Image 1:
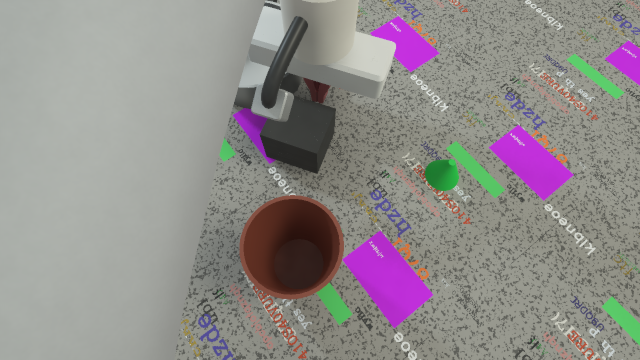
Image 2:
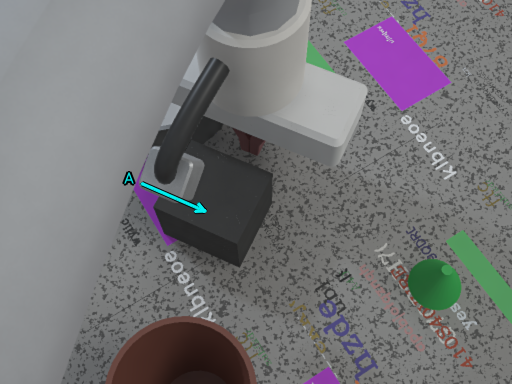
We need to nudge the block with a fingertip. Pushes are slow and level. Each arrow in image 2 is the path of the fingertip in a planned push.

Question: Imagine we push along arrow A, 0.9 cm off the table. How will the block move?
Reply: It slides along with almost no turn.
